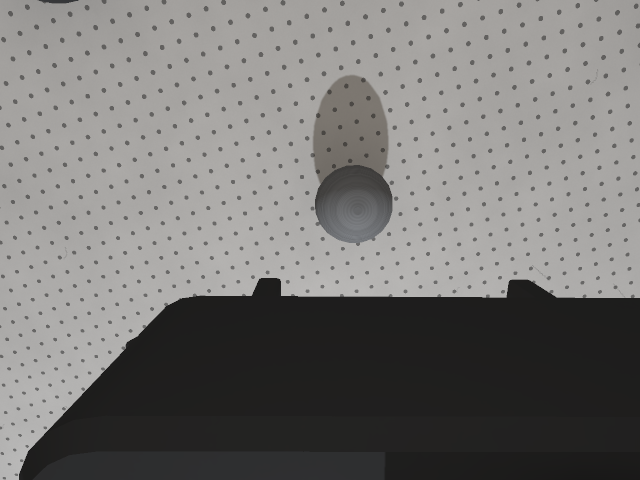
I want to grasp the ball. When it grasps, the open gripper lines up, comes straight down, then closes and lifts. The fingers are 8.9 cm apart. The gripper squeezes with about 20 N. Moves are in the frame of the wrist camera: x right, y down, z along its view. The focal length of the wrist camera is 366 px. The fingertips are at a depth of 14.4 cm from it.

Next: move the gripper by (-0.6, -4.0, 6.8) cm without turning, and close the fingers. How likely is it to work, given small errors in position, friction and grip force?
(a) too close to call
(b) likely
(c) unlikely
c

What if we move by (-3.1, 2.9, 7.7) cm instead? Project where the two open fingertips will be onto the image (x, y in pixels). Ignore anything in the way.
(243, 322) and (390, 323)

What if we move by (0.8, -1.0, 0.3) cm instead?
(301, 267) and (522, 268)
